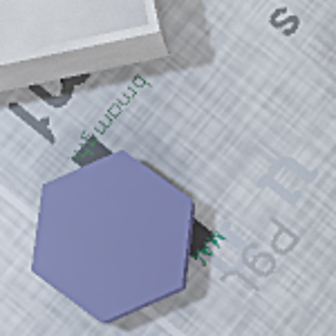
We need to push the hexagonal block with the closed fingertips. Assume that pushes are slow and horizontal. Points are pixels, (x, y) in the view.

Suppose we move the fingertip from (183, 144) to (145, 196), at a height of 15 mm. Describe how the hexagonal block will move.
It slides along with almost no turn.
